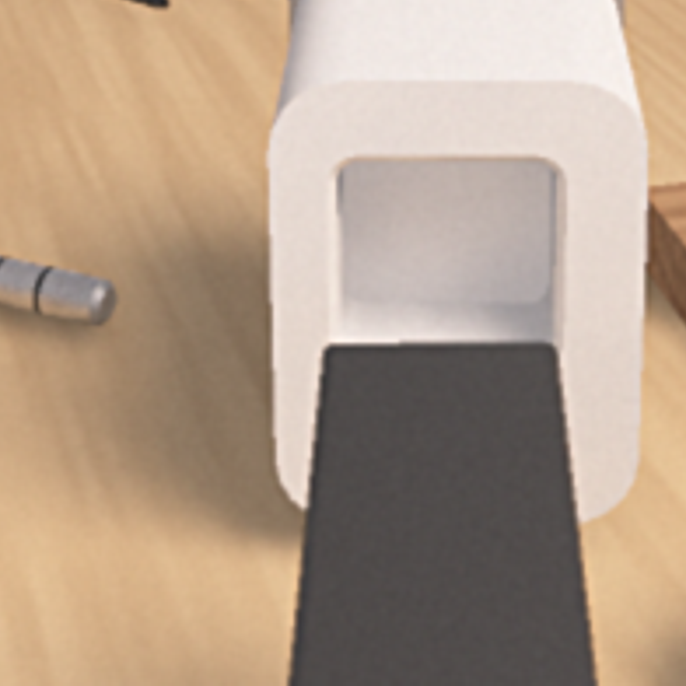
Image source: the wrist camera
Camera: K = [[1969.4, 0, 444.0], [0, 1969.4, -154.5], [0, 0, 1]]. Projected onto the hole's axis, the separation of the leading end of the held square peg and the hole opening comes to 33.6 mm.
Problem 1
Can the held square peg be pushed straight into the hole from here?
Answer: Yes. It's lined up and straight, so slide it straight in.
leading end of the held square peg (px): (440, 446)
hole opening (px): (446, 265)
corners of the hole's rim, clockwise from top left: (335, 164), (558, 164), (554, 362), (338, 362)
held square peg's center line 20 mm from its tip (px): (441, 586)
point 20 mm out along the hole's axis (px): (446, 363)
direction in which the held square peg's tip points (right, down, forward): [-0.01, -0.27, 0.96]
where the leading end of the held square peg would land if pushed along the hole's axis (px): (440, 268)
